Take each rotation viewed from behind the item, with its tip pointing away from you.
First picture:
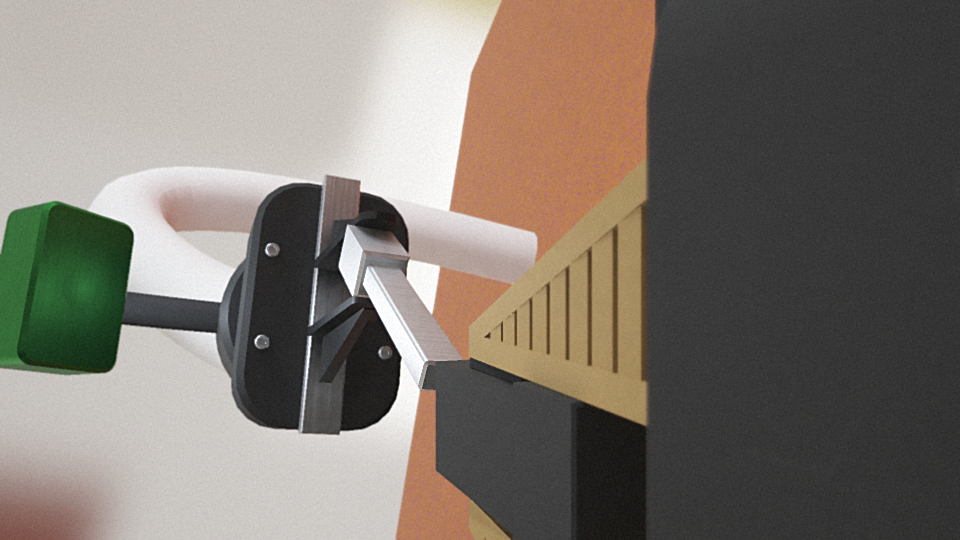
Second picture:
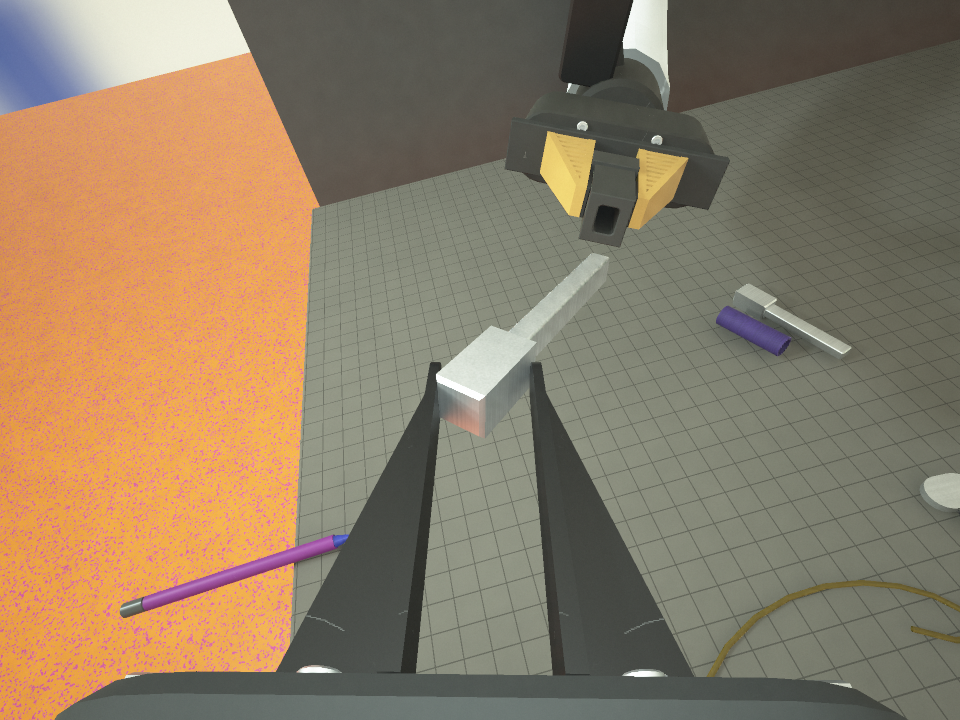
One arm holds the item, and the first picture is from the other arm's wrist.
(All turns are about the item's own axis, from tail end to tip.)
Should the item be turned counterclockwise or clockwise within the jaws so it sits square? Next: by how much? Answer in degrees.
1° counterclockwise
